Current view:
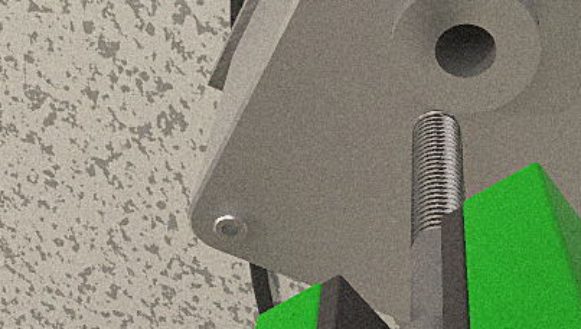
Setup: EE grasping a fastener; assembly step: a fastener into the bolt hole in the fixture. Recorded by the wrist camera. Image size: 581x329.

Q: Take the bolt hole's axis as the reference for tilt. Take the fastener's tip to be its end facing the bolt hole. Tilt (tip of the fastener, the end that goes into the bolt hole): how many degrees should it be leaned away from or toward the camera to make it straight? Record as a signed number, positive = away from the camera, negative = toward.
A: -5°

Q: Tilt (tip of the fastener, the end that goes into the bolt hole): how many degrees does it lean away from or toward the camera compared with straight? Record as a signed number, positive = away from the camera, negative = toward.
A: 5°

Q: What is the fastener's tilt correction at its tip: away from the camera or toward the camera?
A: The tip needs 5° toward the camera.

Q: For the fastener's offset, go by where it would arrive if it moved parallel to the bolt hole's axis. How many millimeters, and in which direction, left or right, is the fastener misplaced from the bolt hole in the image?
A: 3.0 mm, left

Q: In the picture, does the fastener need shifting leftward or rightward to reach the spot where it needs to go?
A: It needs shifting rightward.

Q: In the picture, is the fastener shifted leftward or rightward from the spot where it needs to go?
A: It's shifted leftward.

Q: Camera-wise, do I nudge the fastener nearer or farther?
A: nearer

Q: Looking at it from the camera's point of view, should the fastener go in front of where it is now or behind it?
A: front
